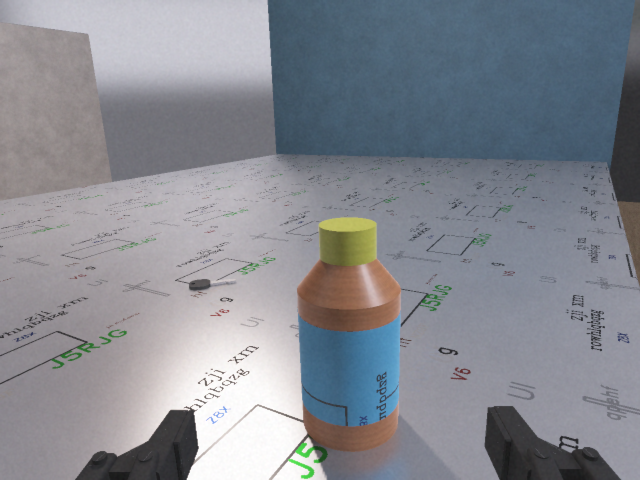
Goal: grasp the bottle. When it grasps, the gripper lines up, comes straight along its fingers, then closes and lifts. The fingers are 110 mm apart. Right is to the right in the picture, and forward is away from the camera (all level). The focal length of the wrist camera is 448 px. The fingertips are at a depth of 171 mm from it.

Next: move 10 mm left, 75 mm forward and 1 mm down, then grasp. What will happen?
It's held firmly, and lifts cleanly.

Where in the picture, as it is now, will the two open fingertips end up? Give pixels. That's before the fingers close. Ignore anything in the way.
[215, 337] and [417, 334]

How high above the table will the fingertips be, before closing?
45 mm

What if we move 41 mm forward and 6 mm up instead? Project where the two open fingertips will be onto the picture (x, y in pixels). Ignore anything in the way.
[219, 359] and [455, 356]

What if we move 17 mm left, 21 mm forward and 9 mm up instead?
[168, 379] and [429, 375]

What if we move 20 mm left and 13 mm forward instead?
[156, 408] and [424, 405]
